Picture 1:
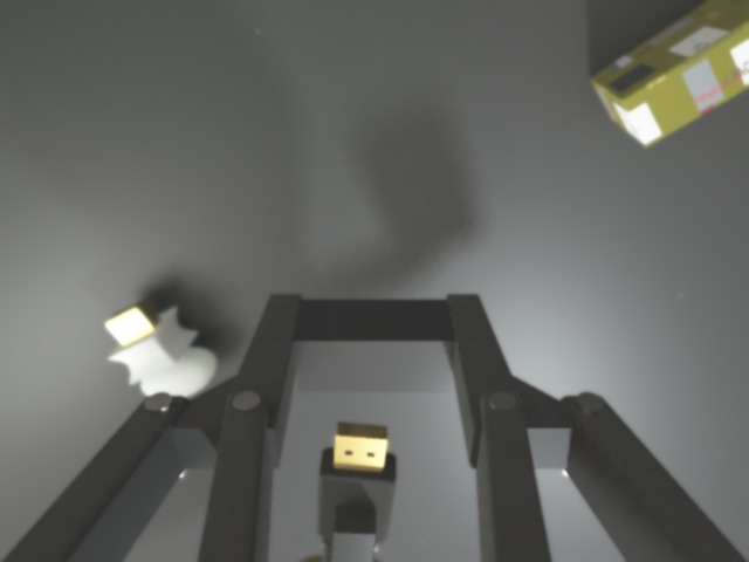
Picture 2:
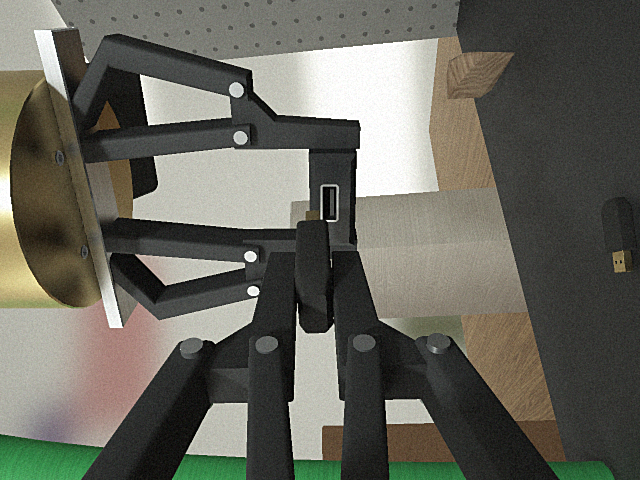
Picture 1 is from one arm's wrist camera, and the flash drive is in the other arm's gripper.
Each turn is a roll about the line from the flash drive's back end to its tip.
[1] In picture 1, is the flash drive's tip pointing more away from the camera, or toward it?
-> Toward
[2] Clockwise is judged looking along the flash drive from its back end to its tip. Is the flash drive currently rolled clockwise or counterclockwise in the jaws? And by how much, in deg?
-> 2 deg counterclockwise
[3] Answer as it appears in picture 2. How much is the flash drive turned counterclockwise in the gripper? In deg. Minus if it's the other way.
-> 2
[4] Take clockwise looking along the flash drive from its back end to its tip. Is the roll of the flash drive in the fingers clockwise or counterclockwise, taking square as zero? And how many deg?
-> 2 deg counterclockwise
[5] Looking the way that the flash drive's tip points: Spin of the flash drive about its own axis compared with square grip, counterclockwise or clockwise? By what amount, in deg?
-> 2 deg counterclockwise
